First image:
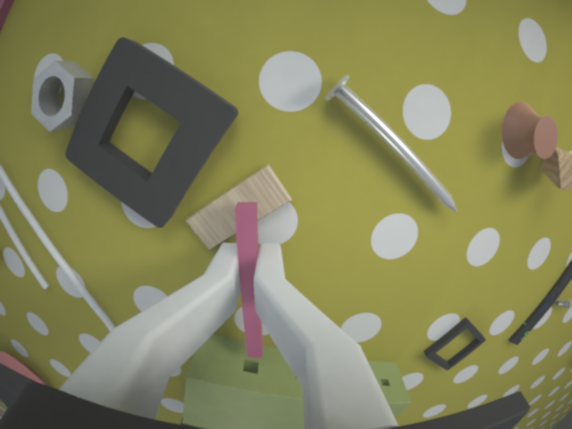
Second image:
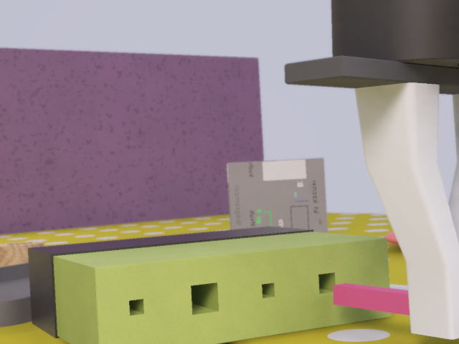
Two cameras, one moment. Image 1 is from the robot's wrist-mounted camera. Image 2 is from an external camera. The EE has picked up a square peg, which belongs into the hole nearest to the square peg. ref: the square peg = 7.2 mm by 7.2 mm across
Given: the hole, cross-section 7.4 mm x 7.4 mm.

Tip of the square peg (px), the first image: (255, 352)
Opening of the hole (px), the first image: (251, 366)
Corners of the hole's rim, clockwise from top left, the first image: (244, 359), (258, 362), (257, 374), (243, 371)
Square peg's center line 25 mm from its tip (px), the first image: (252, 315)
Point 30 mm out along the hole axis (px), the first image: (265, 328)
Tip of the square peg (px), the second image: (339, 293)
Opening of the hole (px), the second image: (327, 283)
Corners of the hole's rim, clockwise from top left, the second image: (318, 274), (334, 272), (335, 291), (319, 293)
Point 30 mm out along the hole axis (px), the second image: (373, 291)
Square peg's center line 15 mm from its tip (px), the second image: (371, 297)
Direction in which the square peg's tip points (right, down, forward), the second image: [-0.67, 0.01, 0.74]
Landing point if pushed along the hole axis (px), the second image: (327, 291)
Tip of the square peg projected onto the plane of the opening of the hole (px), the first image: (251, 362)
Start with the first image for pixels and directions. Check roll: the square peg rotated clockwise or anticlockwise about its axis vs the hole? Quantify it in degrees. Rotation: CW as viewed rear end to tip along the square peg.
1 degree clockwise
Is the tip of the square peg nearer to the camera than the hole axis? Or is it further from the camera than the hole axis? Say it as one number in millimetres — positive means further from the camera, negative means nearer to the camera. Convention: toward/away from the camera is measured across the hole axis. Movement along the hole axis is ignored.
+3.1
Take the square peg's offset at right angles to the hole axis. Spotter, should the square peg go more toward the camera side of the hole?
Yes
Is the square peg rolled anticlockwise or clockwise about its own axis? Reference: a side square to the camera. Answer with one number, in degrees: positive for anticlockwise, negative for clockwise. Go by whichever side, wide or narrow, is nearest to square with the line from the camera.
-8
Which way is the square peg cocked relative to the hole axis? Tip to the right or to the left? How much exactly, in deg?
16 degrees right
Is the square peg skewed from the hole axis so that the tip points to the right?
Yes
